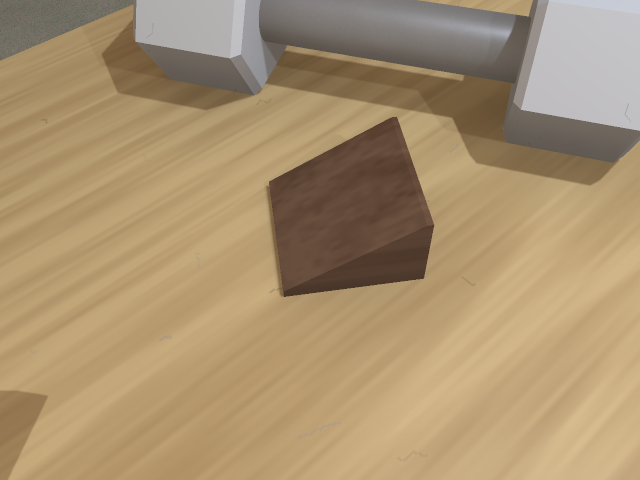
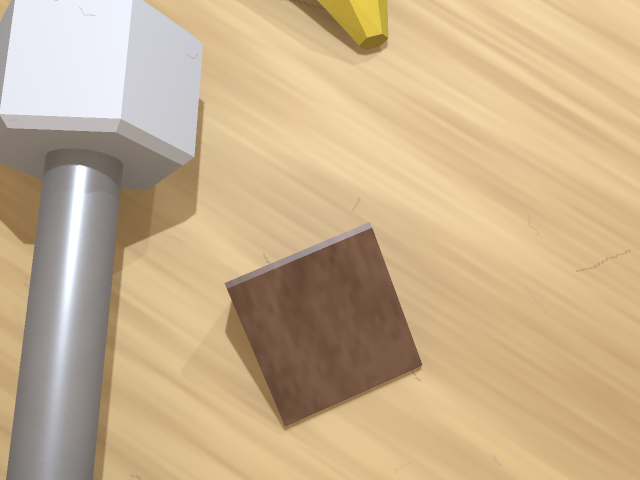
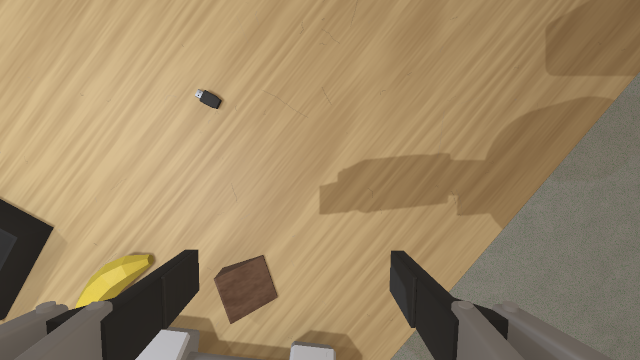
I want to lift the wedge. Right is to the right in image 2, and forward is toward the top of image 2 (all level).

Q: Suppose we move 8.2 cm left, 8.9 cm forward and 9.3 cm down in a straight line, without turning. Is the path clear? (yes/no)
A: yes
